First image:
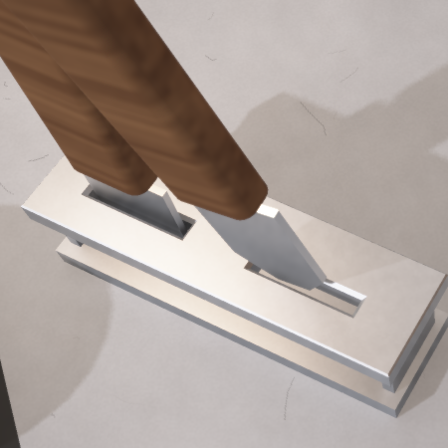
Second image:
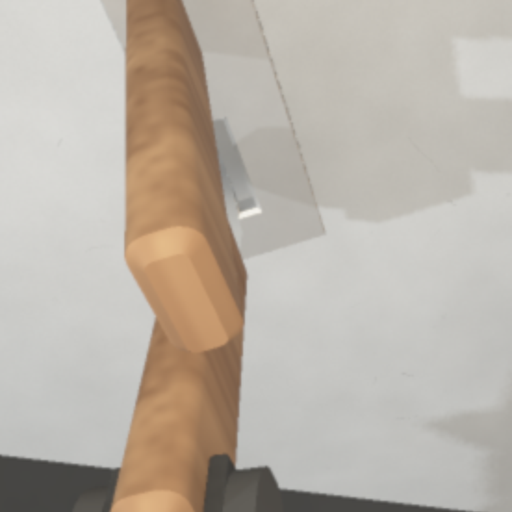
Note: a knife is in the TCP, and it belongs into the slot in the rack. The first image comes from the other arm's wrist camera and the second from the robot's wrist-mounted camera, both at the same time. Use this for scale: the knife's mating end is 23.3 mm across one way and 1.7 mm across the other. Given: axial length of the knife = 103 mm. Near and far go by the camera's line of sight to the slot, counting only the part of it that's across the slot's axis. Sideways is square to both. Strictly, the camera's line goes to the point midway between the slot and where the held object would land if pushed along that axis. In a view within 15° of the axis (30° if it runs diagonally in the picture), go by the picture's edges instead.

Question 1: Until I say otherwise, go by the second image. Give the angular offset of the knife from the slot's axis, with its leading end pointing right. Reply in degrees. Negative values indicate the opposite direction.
7

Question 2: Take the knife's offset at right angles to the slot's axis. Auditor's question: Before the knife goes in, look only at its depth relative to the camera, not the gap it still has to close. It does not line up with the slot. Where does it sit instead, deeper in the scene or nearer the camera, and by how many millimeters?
Nearer the camera, 1.0 mm

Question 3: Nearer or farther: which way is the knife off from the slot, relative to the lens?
Nearer

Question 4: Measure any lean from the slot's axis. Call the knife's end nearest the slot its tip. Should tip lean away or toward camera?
toward

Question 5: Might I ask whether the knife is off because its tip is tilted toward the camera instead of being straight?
No

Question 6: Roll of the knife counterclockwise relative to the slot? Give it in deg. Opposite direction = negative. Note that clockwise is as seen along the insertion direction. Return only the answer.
0
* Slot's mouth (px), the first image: (304,282)
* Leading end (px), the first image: (294,283)
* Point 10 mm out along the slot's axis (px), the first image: (296,258)
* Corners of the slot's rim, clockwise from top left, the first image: (259,252), (361,298), (351,313), (249,266)
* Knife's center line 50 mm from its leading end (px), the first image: (175,134)
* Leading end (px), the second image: (224,170)
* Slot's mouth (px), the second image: (232,170)
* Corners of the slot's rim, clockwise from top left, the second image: (205,127), (223,121), (257,210), (240,215)
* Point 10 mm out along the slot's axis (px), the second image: (237,197)
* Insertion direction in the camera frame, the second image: [-0.18, -0.63, 0.75]
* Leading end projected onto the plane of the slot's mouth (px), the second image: (223,168)
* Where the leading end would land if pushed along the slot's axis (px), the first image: (295,285)
